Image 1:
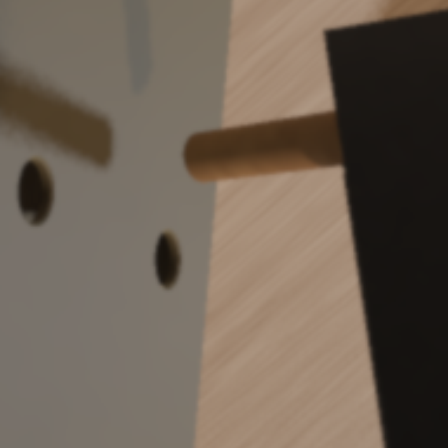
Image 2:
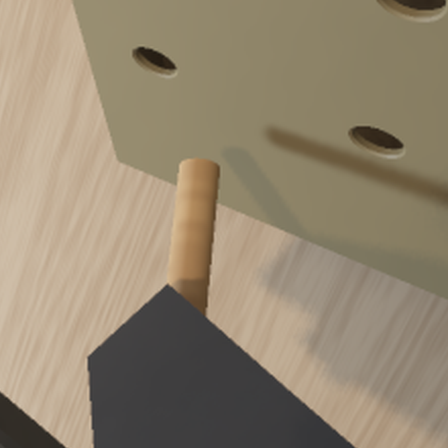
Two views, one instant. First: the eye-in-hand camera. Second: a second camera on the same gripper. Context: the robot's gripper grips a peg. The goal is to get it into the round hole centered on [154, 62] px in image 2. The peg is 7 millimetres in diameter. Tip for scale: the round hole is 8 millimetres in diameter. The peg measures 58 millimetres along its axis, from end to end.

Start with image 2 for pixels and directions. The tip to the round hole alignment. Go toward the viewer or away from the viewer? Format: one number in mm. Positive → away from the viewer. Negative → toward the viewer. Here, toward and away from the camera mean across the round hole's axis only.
-7.2

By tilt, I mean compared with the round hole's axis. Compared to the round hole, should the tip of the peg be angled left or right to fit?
Right.

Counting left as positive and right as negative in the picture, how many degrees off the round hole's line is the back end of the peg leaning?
-20°

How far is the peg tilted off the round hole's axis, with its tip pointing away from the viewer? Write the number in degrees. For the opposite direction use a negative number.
+8

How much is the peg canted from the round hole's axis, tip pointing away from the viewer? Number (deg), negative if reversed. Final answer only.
+8

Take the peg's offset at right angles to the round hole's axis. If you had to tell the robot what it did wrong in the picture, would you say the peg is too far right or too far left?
I'd say it's too far right.

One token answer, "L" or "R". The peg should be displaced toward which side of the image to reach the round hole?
L
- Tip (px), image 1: (201, 157)
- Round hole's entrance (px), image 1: (168, 259)
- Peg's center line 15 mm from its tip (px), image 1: (279, 146)
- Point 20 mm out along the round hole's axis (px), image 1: (295, 264)
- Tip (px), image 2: (199, 167)
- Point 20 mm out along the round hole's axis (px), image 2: (98, 155)
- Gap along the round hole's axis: 10.2 mm
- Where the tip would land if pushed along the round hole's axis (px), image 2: (226, 120)
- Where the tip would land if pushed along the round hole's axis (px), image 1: (137, 157)

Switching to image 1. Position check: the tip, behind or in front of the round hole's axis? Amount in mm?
9.8 mm in front

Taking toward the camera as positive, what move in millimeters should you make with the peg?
-9.8 mm
